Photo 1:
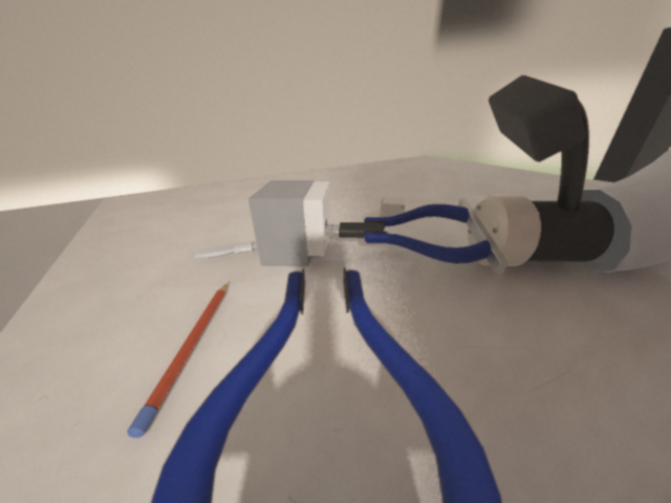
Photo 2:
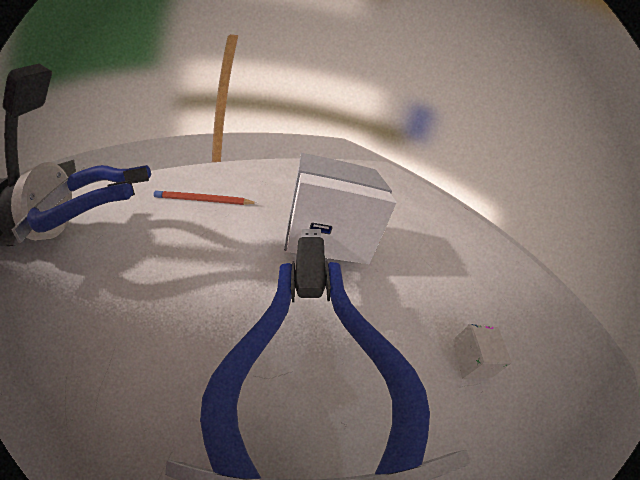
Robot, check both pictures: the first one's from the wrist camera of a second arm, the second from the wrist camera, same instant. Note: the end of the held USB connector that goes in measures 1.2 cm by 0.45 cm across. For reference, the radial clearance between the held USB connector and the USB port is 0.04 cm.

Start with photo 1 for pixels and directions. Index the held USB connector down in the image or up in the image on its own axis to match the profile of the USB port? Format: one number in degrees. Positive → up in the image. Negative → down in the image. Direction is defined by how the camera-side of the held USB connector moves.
12
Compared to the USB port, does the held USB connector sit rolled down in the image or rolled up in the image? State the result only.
Down
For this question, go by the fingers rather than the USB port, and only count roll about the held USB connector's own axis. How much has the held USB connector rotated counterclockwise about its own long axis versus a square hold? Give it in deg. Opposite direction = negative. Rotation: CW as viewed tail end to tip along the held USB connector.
0
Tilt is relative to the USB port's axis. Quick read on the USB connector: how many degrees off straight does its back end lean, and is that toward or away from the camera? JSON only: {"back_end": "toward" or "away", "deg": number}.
{"back_end": "toward", "deg": 2}
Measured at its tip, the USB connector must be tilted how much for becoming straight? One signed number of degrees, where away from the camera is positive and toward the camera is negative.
-2°
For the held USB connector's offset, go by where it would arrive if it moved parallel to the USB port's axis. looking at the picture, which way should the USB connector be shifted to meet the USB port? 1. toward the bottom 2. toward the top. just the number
2
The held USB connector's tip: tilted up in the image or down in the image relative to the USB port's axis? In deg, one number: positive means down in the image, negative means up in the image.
0
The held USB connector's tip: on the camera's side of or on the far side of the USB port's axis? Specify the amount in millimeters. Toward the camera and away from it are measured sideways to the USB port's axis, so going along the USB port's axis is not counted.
3.6 mm to the camera's side
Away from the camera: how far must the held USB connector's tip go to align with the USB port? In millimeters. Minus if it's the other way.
3.6
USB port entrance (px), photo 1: [326, 223]
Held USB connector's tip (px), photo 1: [326, 229]
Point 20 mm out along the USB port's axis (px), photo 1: [347, 224]
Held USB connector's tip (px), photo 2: [311, 231]
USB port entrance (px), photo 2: [320, 228]
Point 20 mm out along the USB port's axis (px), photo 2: [322, 247]
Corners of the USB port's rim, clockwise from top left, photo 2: [311, 223], [331, 226], [329, 233], [310, 230]
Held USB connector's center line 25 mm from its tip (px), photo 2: [310, 256]
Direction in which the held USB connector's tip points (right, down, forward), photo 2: [-0.02, -0.59, 0.80]
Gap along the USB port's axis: 0.5 mm
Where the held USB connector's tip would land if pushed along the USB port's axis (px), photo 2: [311, 231]
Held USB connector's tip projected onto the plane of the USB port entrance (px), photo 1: [325, 229]
